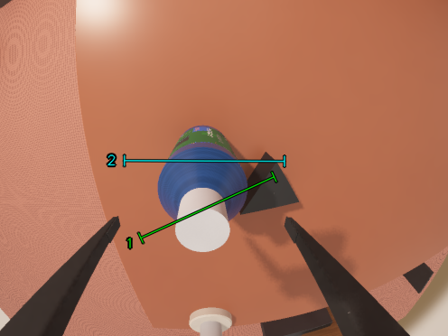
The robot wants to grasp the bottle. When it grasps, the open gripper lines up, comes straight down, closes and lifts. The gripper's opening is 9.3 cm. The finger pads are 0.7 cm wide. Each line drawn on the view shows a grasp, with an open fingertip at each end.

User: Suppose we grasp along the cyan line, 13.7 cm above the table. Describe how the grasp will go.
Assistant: The fingers miss it, and close on air.
